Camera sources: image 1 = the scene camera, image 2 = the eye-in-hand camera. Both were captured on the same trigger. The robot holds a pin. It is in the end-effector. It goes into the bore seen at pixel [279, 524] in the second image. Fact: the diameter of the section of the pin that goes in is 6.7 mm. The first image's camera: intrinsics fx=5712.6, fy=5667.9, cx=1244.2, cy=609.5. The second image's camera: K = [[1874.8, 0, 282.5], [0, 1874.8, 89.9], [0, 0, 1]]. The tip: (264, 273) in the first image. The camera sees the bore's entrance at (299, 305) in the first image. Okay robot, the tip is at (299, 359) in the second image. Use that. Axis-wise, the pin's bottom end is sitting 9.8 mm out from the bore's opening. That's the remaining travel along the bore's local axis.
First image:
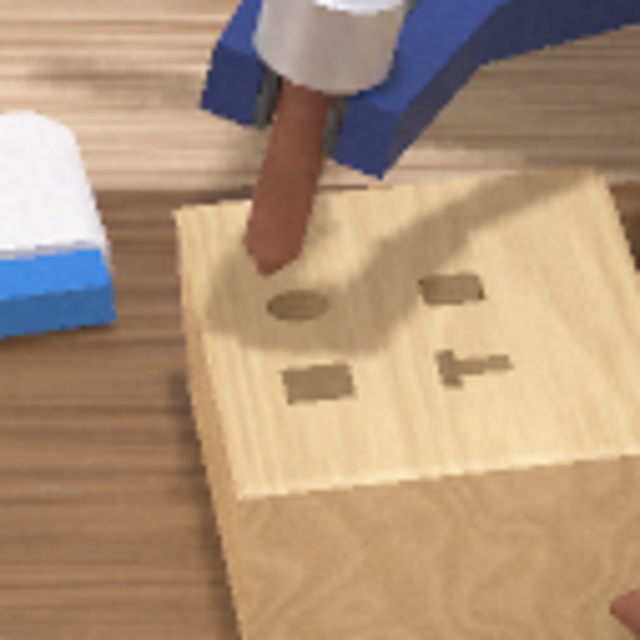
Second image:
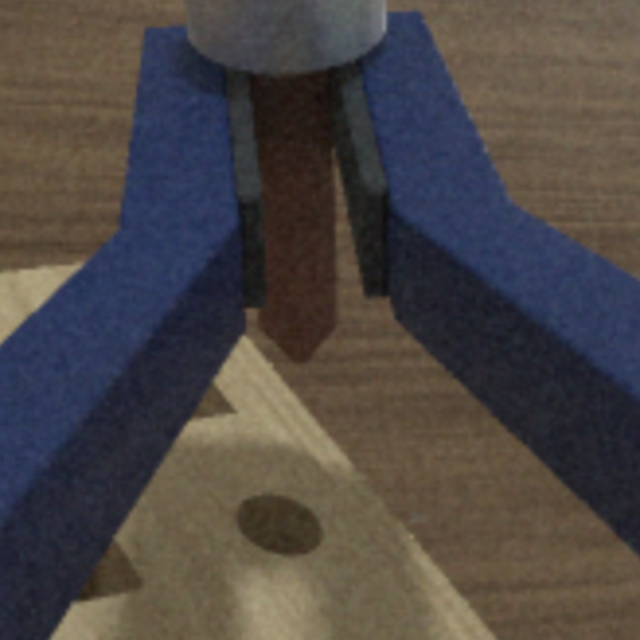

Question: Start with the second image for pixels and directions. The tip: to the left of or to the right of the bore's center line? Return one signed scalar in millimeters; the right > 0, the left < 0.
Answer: -2.5
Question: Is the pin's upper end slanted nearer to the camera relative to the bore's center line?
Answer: Yes
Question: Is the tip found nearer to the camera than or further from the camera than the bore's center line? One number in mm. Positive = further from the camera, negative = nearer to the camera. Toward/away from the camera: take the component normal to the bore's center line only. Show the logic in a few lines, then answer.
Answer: The second image: tip at (299, 359), bore at (279, 524)
The first image: tip at (264, 273), bore at (299, 305)
Let g be the gap along the axis, d the offset away from the second image's camera, and s the offset to the right in the second image
s ≈ -2.5 mm
In the second image it looks 13.4 mm out along the axis: 0.79 g + 0.62 d + 0.01 s = 13.4
In the first image it looks 3.9 mm out along the axis: 0.86 g - 0.4 d + 0.31 s = 3.9
Solving: g = 9.7 mm, d = 9.2 mm
Answer: 9.2
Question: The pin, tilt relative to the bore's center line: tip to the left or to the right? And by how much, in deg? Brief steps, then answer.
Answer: Tip at (299, 359)
30 mm back along its center line: (287, 41)
If it were straight, that would be at (396, 47)
The difference has a component of 105.3 px to the left
At about 12.96 px/mm, that's 105.3 / 12.96 = 8.1 mm
Its upper end leans asin(8.1 / 30) = 16° that way, so its tip points to the right
Answer: 16° right
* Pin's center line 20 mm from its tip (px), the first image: (301, 133)
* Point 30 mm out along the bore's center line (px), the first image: (282, 79)
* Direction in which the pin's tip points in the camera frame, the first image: [-0.30, 0.76, 0.58]
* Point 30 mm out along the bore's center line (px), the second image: (377, 218)
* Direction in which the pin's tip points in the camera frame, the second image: [0.04, 0.88, 0.47]
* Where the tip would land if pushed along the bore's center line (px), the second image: (271, 450)
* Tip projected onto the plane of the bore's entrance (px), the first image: (270, 346)
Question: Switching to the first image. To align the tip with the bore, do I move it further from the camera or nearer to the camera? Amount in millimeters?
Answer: 8.9 mm further
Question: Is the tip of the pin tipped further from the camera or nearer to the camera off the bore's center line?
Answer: Further
